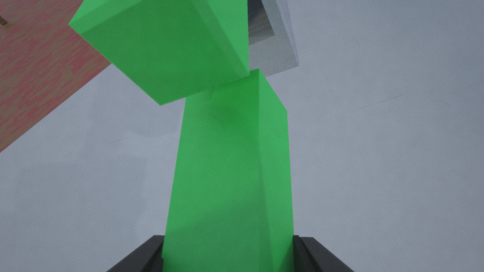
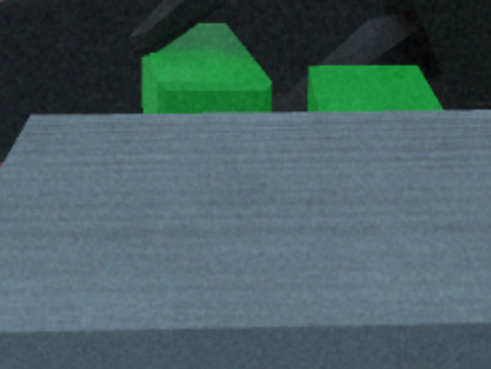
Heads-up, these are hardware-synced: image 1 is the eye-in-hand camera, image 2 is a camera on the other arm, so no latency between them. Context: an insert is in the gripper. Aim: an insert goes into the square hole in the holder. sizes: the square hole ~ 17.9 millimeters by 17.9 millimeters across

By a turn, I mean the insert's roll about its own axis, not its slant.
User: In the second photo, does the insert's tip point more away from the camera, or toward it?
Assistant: toward
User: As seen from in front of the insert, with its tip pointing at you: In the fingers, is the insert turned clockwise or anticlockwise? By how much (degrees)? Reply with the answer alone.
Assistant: clockwise, 29°
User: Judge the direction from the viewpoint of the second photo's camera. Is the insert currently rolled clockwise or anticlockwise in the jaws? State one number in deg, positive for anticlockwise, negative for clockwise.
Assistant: -29
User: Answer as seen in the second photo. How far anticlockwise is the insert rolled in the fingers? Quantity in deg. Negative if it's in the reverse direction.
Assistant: -29
